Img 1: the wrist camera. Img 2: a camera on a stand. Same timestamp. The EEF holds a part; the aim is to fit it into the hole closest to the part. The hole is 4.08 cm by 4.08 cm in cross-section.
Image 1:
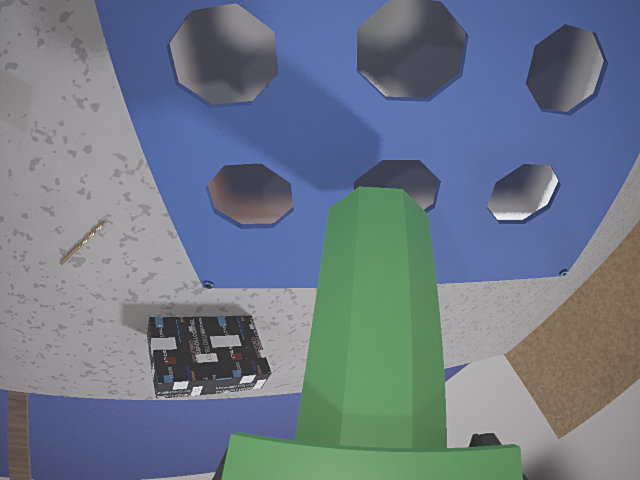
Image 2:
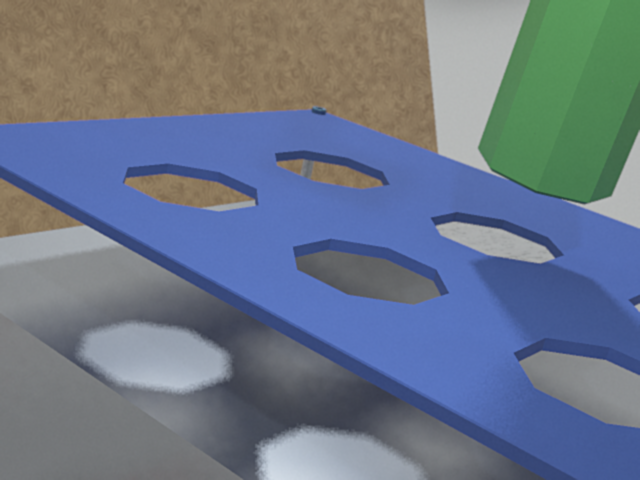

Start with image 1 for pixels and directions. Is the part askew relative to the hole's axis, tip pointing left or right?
right
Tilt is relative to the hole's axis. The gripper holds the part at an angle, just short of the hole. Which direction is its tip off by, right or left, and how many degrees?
Right, 6 degrees
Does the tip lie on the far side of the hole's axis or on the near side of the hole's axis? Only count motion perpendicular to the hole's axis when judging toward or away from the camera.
near side
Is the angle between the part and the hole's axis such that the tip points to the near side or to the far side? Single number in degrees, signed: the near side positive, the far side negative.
-3
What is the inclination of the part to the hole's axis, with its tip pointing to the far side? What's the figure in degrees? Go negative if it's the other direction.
+3
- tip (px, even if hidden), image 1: x=377, y=223
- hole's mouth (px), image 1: x=396, y=195
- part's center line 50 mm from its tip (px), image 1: x=375, y=333
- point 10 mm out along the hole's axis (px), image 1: x=399, y=209
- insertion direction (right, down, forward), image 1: [0.00, -0.74, 0.67]
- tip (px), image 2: x=542, y=175
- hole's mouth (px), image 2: x=496, y=236
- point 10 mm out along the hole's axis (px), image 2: x=504, y=206
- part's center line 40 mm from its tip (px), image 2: x=591, y=48
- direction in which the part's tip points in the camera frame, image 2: [-0.26, 0.88, 0.39]
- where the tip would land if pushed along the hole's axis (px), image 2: x=520, y=253
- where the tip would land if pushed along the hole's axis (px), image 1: x=371, y=184
